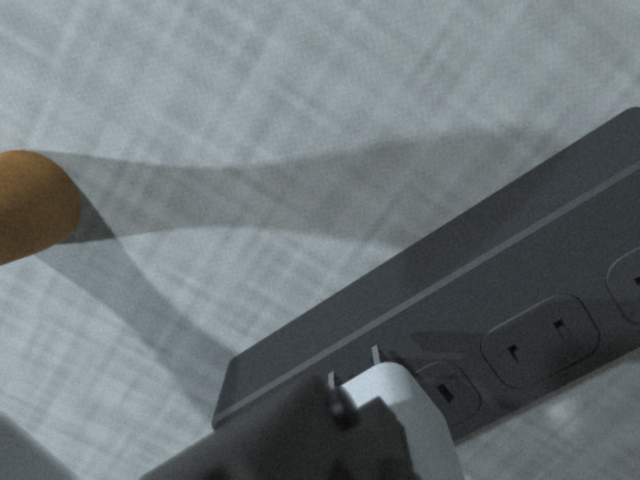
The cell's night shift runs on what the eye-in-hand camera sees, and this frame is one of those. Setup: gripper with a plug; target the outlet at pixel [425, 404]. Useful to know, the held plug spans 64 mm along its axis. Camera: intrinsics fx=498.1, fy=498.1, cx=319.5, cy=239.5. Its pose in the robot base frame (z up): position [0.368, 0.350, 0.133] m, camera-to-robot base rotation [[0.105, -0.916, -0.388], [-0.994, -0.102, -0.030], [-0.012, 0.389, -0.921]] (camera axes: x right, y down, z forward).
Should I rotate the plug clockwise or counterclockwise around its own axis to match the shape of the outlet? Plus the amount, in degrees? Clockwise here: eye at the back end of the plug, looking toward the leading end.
0°
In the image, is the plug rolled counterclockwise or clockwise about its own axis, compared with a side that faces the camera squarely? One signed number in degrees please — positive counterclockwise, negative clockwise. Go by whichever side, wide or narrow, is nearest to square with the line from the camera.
29
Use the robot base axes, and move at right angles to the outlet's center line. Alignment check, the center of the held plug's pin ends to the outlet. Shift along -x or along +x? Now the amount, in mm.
-x, 14.7 mm
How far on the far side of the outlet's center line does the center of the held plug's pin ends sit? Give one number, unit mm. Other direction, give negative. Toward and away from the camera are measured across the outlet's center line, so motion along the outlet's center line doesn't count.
-20.2
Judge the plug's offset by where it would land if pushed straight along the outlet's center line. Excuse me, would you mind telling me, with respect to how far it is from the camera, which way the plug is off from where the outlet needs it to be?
Too near the camera
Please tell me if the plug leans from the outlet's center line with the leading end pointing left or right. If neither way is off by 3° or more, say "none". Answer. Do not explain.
none
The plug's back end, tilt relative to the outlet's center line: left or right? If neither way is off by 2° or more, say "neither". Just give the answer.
neither
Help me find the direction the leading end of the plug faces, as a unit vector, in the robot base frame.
[-0.04, 0.00, -1.00]
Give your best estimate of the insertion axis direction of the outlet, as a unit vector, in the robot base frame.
[0.00, 0.00, -1.00]
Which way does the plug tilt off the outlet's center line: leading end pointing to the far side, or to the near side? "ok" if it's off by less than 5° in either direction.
ok
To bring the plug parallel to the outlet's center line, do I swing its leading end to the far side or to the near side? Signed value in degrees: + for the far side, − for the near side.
-2
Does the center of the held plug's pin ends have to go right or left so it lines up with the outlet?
right
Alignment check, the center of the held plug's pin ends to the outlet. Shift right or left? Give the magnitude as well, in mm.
right, 14.7 mm
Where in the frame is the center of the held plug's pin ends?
(359, 367)
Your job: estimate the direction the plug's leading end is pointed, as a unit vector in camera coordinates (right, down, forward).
[0.01, -0.35, 0.94]
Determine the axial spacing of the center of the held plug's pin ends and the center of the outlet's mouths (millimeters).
6.3 mm
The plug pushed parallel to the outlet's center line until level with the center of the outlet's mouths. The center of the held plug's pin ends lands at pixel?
(358, 352)
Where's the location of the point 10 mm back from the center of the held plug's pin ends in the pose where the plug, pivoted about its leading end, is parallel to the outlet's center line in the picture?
(362, 395)
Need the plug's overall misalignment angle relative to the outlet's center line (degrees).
2°
